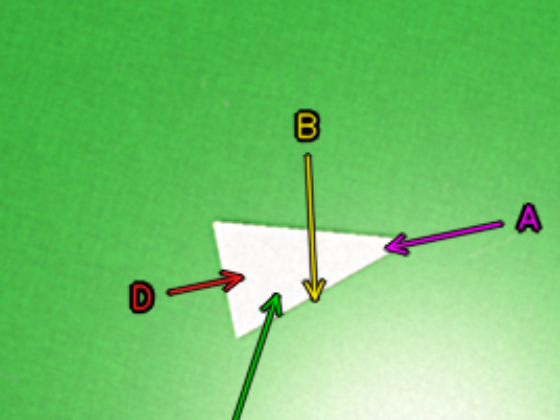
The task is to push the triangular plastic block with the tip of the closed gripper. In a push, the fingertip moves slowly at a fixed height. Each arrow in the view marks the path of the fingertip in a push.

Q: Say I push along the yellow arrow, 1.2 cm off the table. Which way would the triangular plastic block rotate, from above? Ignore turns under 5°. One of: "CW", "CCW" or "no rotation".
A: CW

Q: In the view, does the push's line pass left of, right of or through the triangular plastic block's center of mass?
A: Right of it

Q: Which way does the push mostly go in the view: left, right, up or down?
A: down

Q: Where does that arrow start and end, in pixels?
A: From [307, 155] to [315, 298]
